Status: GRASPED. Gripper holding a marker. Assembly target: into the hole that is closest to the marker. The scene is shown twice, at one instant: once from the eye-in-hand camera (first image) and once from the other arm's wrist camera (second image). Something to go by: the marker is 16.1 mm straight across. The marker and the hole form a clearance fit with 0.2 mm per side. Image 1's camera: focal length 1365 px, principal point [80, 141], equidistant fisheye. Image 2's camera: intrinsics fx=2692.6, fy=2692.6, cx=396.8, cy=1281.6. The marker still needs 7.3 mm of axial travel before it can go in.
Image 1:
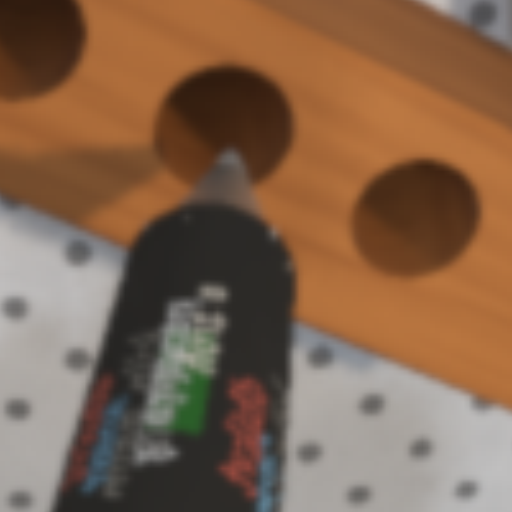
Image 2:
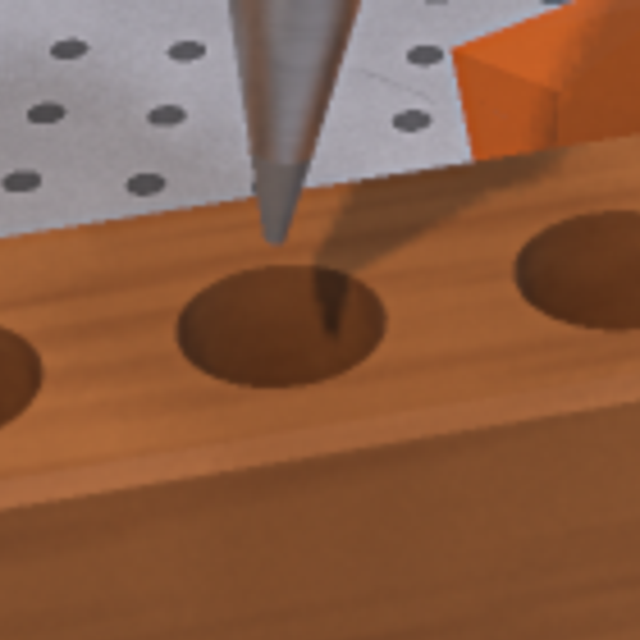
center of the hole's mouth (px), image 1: [224, 130]
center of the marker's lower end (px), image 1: [231, 157]
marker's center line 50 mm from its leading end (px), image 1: [186, 412]
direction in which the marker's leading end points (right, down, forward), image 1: [0.17, -0.39, 0.90]
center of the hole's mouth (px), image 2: [281, 325]
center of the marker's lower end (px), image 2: [274, 239]
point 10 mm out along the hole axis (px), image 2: [270, 206]
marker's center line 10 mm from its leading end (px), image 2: [284, 108]
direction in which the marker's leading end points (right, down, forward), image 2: [-0.11, 0.67, 0.74]
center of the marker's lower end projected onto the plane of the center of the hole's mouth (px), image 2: [282, 325]
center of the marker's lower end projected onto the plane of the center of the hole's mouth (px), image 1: [224, 129]
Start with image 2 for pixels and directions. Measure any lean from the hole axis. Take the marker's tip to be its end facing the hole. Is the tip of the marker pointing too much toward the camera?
Yes
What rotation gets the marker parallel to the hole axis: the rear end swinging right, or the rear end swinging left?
left
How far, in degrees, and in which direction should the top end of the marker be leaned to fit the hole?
9.1° to the left
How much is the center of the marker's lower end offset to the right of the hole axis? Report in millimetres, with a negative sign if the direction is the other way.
0.1
